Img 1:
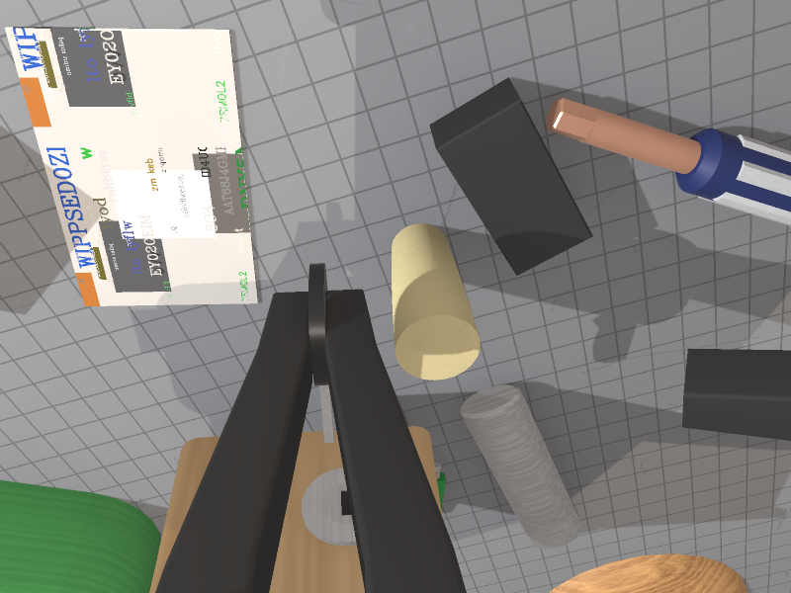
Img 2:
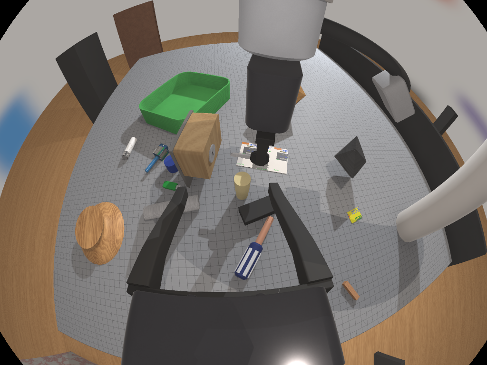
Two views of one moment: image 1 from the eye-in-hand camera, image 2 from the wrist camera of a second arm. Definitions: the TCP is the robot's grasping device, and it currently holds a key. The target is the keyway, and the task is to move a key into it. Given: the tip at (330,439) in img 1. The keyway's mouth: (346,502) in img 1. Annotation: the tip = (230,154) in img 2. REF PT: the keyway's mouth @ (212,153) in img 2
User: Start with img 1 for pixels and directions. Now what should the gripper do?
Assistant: Shift the key 3 mm to the right and 3 mm nearer to the camera. Then slide it straight in.
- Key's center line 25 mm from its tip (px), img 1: (324,370)
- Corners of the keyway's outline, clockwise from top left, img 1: (341,490), (351,490), (352,514), (341,515)
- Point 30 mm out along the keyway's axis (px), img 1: (341,428)
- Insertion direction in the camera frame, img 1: [0.00, 0.80, 0.60]
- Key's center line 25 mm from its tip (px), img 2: (248,156)
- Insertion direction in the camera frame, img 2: [-0.99, -0.14, 0.05]
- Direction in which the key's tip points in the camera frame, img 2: [-0.99, -0.13, 0.07]
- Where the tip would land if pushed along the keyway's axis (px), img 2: (213,152)
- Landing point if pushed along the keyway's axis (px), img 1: (334,496)

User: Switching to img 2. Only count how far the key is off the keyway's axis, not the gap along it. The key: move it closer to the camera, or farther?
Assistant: Closer

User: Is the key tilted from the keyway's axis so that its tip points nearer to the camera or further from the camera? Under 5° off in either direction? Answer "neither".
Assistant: neither

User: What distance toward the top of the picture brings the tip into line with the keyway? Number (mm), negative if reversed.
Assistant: -1
